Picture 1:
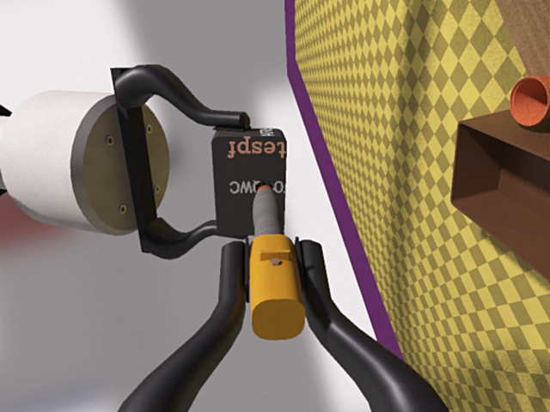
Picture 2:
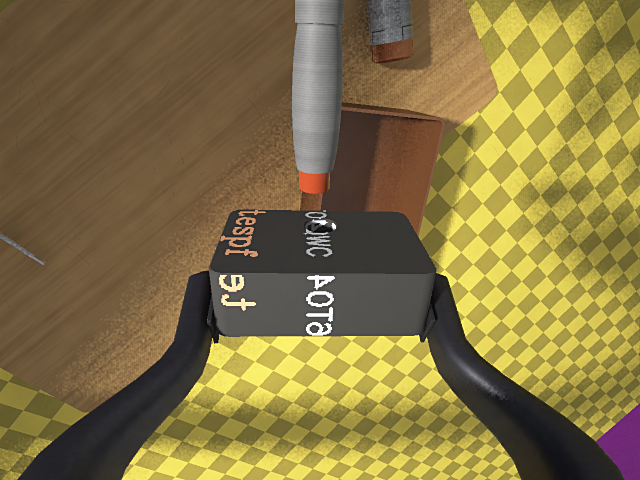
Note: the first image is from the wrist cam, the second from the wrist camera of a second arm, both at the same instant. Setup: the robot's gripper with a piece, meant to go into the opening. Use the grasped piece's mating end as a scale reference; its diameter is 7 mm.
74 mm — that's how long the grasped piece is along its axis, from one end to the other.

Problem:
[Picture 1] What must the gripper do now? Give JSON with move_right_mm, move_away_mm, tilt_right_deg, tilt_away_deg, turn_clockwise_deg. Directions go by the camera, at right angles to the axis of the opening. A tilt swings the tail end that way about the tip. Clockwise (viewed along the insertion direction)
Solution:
{"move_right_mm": 0.0, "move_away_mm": 1.9, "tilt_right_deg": 0, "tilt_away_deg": 0, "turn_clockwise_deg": 0}
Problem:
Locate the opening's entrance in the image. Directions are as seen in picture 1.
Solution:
(264, 189)
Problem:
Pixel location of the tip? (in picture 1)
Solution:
(265, 193)
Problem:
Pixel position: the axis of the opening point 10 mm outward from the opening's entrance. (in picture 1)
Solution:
(265, 197)
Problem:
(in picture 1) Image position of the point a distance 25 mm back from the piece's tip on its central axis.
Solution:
(268, 219)
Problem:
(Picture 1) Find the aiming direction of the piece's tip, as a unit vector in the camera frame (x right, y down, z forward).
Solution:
[-0.07, -0.42, 0.91]
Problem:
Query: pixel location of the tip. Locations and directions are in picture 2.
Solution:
(314, 188)
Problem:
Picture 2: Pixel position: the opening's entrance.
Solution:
(320, 225)
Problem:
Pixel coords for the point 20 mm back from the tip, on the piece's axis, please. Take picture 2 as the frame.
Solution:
(317, 98)
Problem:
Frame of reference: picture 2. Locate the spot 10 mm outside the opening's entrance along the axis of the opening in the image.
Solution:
(322, 186)
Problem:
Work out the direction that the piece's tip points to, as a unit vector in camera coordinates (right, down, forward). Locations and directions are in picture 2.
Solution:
[-0.04, 0.87, 0.49]
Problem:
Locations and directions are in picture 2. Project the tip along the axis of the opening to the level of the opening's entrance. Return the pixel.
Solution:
(313, 225)
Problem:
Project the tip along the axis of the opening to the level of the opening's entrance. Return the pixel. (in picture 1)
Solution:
(264, 185)
